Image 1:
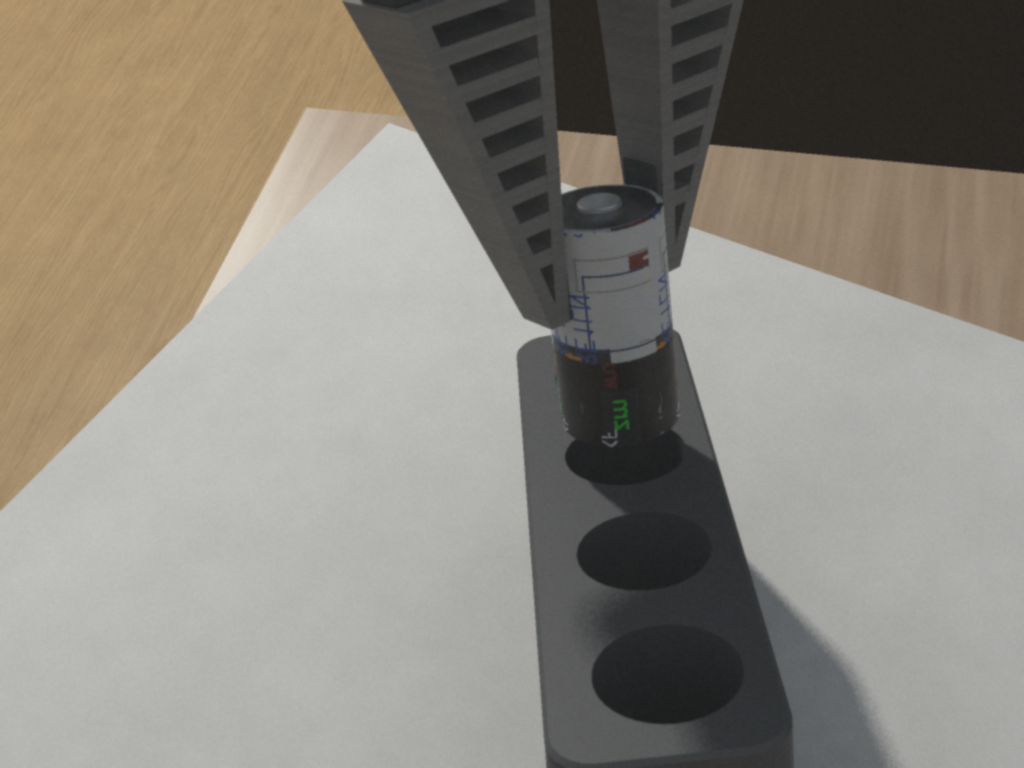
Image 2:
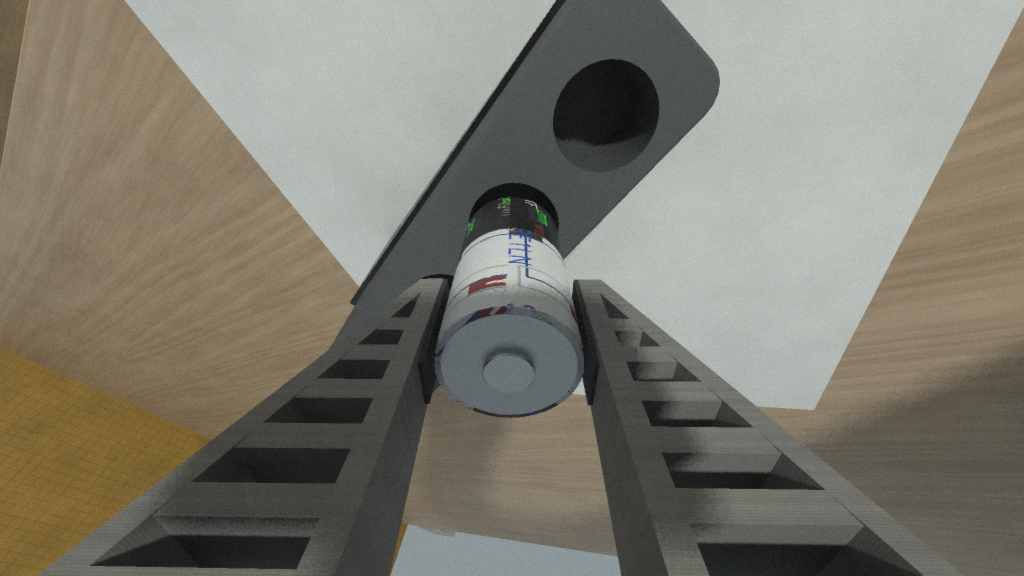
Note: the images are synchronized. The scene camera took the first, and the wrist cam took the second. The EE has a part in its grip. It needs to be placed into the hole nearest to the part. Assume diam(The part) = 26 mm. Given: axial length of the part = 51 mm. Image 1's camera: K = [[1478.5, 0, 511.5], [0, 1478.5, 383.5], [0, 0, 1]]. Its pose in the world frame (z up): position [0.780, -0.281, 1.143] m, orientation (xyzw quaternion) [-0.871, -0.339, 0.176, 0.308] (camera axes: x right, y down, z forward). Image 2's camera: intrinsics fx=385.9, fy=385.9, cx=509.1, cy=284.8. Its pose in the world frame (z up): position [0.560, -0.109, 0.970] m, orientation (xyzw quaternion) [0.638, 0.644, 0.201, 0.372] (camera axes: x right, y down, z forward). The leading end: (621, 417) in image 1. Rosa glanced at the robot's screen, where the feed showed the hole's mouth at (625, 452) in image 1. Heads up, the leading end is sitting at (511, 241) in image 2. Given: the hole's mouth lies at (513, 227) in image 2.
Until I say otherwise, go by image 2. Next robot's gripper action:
It's lined up and straight, so push it straight in.
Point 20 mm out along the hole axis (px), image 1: (618, 373)
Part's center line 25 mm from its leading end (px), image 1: (610, 315)
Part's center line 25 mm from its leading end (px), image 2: (510, 289)
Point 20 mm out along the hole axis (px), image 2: (513, 259)
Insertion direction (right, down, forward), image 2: [0.01, -0.54, 0.84]
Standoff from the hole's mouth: 9.4 mm
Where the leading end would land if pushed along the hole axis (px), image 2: (512, 227)
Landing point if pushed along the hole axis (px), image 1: (624, 453)
